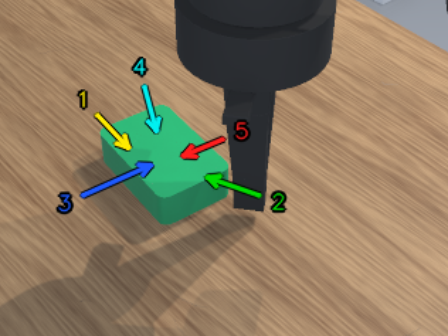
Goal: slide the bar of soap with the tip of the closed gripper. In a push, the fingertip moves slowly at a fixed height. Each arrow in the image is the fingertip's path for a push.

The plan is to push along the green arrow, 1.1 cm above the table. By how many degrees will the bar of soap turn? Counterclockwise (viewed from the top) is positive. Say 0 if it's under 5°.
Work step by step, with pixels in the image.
The push goes from [259, 195] to [207, 177].
In the image, it goes mostly left.
The center of mass is at [163, 162].
The push's line passes through the center of mass.
Pushing left, through the center of mass, slides it with almost no turn.
Answer: 0
